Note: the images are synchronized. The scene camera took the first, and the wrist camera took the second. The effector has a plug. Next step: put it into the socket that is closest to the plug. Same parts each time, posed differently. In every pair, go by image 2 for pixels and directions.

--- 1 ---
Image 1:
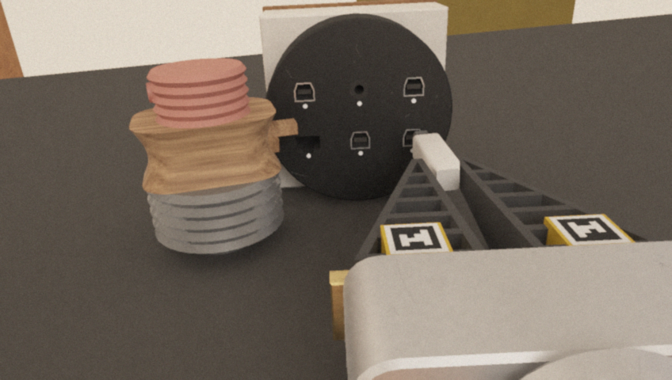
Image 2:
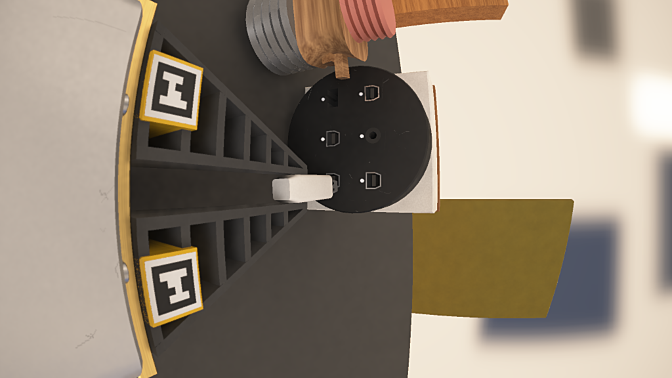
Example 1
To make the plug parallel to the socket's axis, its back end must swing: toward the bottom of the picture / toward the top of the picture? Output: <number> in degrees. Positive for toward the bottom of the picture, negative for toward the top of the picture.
-1.9
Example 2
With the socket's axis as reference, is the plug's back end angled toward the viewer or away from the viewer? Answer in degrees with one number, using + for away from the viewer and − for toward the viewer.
0.0
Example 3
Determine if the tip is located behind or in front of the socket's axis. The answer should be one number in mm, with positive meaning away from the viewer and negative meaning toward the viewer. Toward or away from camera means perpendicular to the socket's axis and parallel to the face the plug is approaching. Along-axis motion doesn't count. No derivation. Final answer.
-0.8
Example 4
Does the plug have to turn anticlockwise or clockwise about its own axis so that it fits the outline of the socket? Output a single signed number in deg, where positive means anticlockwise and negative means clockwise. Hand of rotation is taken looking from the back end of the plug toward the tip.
-1.9
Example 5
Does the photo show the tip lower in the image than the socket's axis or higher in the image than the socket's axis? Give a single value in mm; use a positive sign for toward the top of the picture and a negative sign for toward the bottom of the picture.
-3.2
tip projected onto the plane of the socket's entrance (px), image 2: [333, 186]
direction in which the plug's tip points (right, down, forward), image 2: [0.42, -0.03, 0.91]
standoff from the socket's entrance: 2.7 mm

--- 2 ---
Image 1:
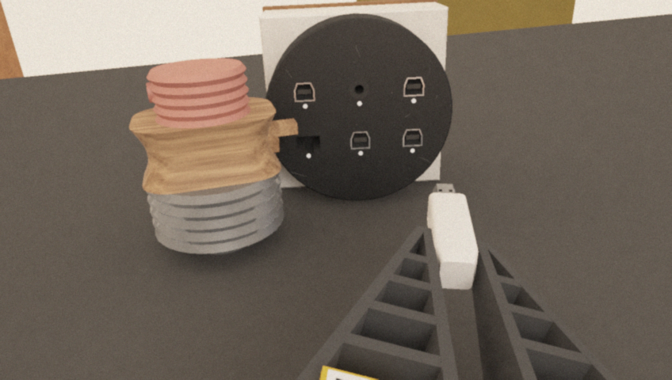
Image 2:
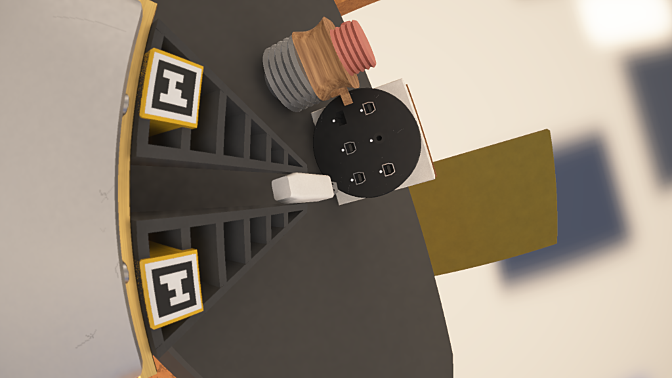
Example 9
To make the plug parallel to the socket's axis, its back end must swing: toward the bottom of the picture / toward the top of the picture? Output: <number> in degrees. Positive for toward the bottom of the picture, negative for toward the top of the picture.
+8.7
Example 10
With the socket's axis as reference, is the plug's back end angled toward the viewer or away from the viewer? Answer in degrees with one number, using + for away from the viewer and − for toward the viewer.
+1.1
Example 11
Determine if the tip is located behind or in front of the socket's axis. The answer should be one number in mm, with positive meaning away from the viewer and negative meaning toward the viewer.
-1.9
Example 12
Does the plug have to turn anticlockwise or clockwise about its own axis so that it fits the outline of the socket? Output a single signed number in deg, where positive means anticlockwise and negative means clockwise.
+1.4
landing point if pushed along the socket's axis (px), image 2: [361, 177]
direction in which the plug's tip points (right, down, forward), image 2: [0.42, 0.00, 0.91]
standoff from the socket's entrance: 66.7 mm

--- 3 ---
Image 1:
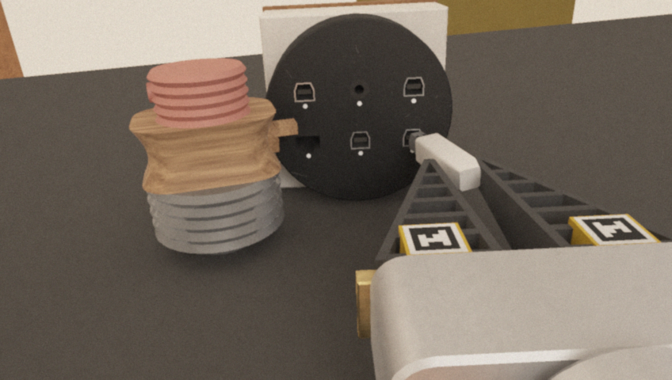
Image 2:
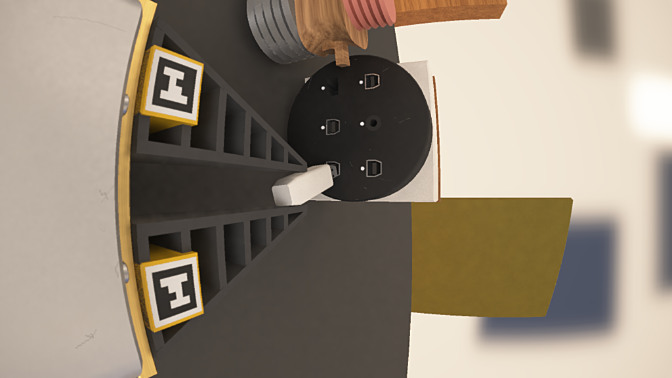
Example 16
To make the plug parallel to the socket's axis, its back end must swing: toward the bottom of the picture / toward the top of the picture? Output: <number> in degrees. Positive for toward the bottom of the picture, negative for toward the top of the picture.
-14.7
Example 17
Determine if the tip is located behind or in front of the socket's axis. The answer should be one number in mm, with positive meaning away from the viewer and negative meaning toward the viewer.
0.0
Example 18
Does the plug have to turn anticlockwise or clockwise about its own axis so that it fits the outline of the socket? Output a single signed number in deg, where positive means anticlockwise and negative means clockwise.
-5.2
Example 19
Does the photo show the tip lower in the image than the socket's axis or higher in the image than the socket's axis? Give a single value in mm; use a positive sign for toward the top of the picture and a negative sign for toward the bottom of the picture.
-1.4
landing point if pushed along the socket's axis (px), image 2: [332, 171]
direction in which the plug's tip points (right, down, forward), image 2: [0.41, -0.26, 0.88]
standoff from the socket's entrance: 1.8 mm

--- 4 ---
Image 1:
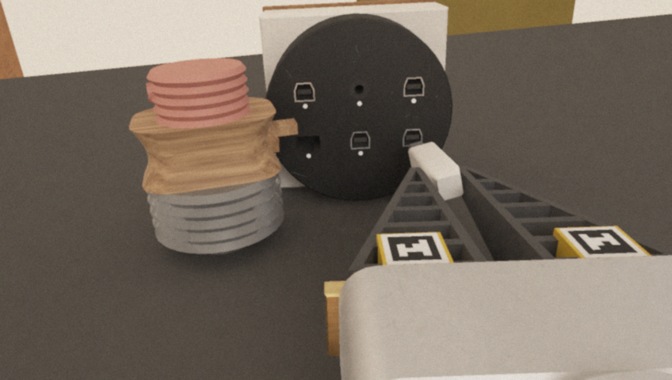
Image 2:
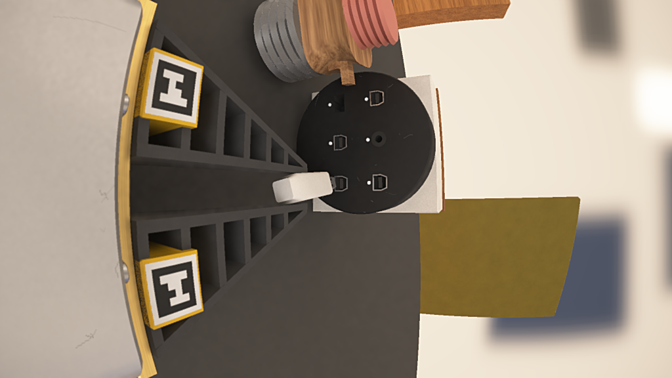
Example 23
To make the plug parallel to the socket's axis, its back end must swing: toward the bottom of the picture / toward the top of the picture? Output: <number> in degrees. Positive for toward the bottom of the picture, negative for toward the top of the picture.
-4.2
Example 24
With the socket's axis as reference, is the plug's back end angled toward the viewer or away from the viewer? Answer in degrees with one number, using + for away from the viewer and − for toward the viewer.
-4.0
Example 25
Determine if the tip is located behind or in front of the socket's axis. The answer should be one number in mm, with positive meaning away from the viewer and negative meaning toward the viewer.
+2.2
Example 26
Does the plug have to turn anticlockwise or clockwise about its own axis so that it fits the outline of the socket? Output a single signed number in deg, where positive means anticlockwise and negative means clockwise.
-11.8
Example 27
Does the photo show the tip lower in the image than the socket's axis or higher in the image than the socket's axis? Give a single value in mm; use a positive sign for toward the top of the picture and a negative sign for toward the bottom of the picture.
-0.2
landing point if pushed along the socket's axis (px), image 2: [337, 183]
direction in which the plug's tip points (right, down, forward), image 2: [0.38, -0.08, 0.92]
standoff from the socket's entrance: 10.7 mm

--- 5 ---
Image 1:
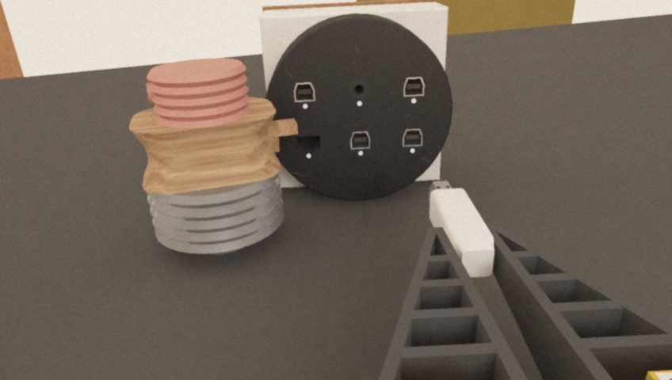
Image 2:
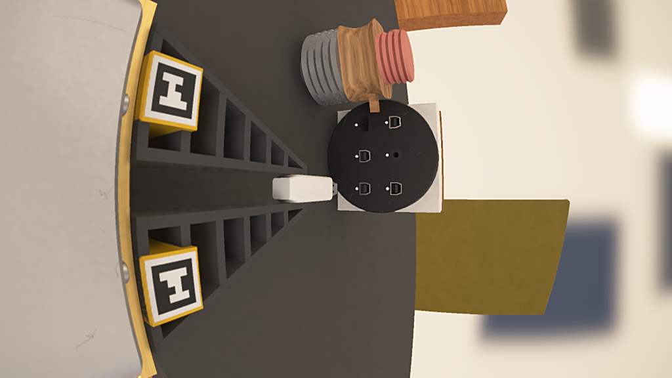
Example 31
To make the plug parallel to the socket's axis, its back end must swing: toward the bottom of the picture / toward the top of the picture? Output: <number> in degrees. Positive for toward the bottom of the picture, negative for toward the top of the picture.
0.0
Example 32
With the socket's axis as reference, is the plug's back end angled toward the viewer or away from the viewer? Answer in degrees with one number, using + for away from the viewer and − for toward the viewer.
0.0
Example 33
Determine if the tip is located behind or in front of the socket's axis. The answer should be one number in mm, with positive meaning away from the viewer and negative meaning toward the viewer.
0.0
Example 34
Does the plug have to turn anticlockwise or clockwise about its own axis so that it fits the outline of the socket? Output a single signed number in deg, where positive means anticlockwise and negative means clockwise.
0.0
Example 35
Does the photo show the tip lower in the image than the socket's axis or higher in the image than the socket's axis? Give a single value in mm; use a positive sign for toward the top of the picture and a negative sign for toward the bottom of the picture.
0.0
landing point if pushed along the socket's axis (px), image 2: [364, 188]
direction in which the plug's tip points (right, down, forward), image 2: [0.42, 0.00, 0.91]
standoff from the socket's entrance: 60.2 mm
